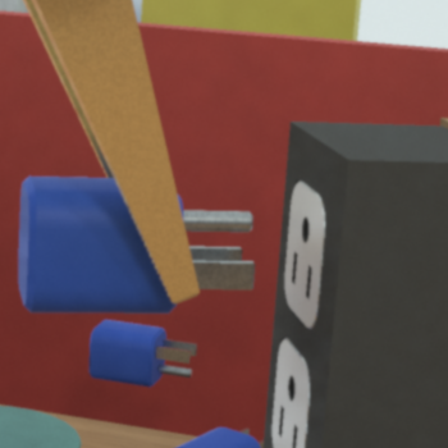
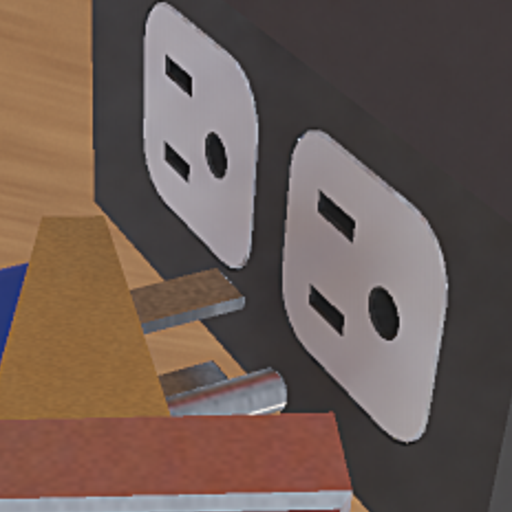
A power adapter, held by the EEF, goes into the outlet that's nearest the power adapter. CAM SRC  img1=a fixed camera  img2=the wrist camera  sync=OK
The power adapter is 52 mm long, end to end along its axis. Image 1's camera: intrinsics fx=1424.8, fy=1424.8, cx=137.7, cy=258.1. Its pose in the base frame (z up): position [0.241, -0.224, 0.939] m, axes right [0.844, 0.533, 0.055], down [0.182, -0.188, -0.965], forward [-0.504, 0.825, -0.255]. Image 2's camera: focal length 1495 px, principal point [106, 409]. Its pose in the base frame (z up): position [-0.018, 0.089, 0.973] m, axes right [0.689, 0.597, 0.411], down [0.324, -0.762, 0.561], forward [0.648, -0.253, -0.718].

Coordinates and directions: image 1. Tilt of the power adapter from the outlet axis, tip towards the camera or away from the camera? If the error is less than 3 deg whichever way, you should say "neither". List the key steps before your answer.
If it were straight, the power adapter would be seen about 76° from end-on
It's seen about 76° from end-on
Its tail end leans 76 - 76 = 0°
Final answer: neither
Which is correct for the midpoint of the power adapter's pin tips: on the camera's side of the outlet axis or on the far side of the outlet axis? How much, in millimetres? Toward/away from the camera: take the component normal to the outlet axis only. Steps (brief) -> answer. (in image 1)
Image 1: tip at [249, 246], outlet at [303, 254]
Image 2: tip at [251, 359], outlet at [354, 286]
Let g be the gap along the axis, d the offset away from image 1's camera, and s the offset downward in image 1
s ≈ -1.5 mm
In image 1 it looks 12.5 mm out along the axis: 0.96 g + 0.28 d = 12.5
In image 2 it looks 4.7 mm across the axis (down is positive): -0.91 d - 0.4 s = 4.7
Solving: g = 14.3 mm, d = -4.5 mm
Final answer: 4.5 mm to the camera's side
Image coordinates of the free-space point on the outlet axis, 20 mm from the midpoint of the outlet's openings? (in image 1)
[220, 252]
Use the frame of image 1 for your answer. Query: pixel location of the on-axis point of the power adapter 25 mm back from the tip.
[142, 245]
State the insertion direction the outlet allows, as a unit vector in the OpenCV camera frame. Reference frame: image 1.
[0.99, 0.01, 0.16]
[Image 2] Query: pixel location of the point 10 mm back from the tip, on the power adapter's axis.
[169, 381]
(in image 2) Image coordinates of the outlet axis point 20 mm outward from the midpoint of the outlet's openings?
[195, 329]
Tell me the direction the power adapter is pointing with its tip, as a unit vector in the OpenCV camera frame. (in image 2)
[0.91, -0.26, 0.32]
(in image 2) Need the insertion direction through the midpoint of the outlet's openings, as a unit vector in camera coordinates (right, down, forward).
[0.91, -0.26, 0.32]
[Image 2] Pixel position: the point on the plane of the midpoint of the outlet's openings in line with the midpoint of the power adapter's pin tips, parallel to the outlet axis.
[363, 327]
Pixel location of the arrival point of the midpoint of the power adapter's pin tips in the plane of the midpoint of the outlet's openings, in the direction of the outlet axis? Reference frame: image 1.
[308, 247]
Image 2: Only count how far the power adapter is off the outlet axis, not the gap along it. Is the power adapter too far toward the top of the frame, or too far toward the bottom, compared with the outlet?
Too far toward the bottom
